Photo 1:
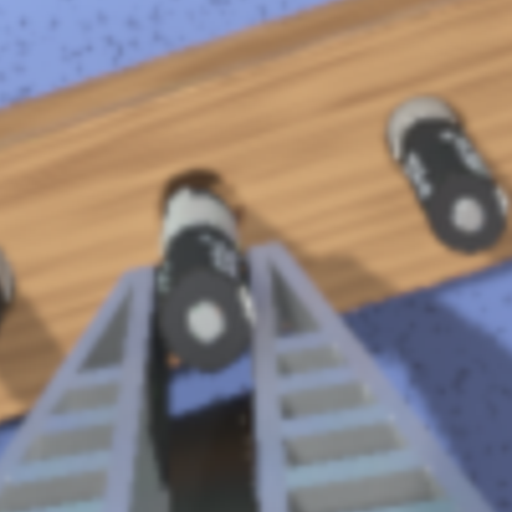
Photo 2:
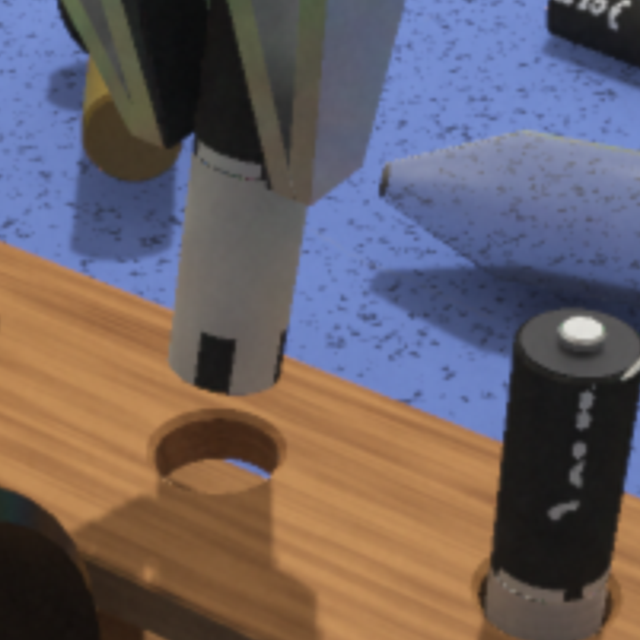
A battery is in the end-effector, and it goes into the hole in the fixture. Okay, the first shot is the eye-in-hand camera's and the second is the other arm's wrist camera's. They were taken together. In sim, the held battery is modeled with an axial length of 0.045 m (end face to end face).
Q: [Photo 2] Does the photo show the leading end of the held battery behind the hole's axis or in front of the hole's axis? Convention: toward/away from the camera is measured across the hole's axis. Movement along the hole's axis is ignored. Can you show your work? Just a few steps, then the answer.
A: Photo 2: tip at (224, 369), hole at (216, 449)
Photo 1: tip at (199, 227), hole at (200, 213)
Let g be the gap along the axis, d the offset away from photo 2's camera, and s the offset to the right in photo 2
s ≈ 0.9 mm
In photo 2 it looks 7.4 mm out along the axis: 0.79 g + 0.61 d = 7.4
In photo 1 it looks 1.9 mm out along the axis: 0.36 g - 0.54 d - 0.76 s = 1.9
Solving: g = 8.6 mm, d = 1.0 mm
=> Behind
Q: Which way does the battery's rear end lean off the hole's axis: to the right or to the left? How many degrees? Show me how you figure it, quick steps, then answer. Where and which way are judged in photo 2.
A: Tip at (224, 369)
20 mm back along its center line: (252, 166)
If it were straight, that would be at (218, 174)
The difference has a component of 34.9 px to the right
At about 11.77 px/mm, that's 34.9 / 11.77 = 3.0 mm
Its rear end leans asin(3.0 / 20) = 9° that way, so its tip points to the left
=> 9 deg right
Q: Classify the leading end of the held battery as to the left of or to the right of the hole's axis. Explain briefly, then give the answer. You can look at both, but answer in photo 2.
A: Tip at (224, 369), hole at (216, 449)
Gap along the axis ≈ 8.6 mm
Pushed straight in, it lands at (226, 443)
Its miss has a component of 9.7 px to the right
Scale that way ≈ 10.48 px/mm
Offset = 9.7 / 10.48 = 0.9 mm
=> Right
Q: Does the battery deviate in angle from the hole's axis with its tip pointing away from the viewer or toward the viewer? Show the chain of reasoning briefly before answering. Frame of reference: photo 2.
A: If it were straight, the battery would be seen about 55° from end-on
It's seen about 61° from end-on
Its rear end leans 61 - 55 = 6° away from the viewer, so its tip points toward the viewer
=> Toward
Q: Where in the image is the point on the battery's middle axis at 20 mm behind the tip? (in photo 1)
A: (202, 264)
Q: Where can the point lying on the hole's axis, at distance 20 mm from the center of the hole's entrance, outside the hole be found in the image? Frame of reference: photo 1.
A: (202, 274)
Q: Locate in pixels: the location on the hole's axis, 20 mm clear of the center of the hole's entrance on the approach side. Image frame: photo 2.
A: (210, 268)
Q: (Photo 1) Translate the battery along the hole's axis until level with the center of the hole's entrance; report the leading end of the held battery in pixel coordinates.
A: (198, 203)
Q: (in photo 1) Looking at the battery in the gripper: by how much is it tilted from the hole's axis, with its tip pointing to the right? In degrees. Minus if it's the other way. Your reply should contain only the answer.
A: -1
